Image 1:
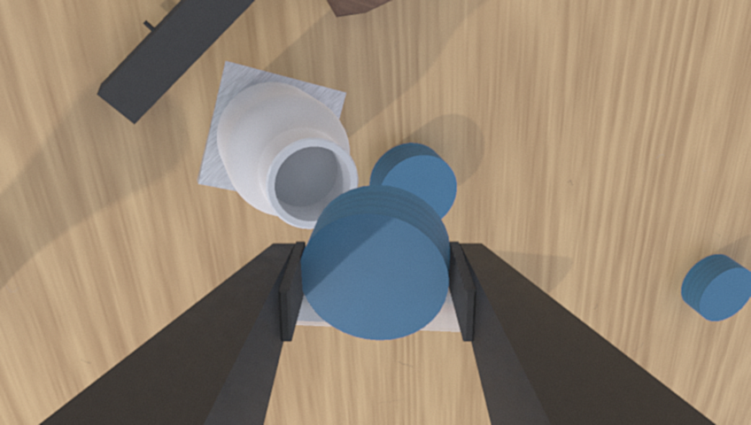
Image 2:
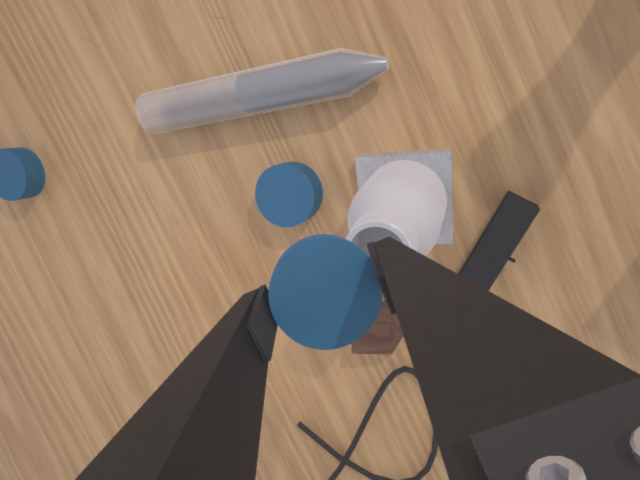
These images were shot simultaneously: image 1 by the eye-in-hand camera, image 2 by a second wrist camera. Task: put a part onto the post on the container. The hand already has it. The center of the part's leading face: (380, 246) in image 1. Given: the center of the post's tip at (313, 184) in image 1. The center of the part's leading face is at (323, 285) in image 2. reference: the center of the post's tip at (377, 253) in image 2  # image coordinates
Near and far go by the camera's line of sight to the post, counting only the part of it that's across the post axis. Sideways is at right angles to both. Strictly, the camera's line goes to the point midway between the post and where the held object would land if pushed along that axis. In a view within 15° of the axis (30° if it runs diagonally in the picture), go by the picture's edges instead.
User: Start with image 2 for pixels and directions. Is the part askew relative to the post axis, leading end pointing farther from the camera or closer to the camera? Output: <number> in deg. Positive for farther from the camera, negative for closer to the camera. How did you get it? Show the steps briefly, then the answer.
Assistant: Leading end at (323, 285)
10 mm back along its center line: (325, 291)
If it were straight, that would be at (313, 301)
The difference has a component of 12.5 px closer to the camera
At about 2.96 px/mm, that's 12.5 / 2.96 = 4.2 mm
Its rear end leans asin(4.2 / 10) = 25° that way, so its leading end points farther from the camera
Answer: 25
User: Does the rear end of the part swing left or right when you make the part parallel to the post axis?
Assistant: left
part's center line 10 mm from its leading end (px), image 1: (375, 270)
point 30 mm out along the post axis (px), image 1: (342, 219)
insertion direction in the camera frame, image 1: [-0.31, -0.30, 0.90]
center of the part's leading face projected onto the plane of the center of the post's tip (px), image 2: (350, 244)
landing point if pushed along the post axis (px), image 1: (342, 204)
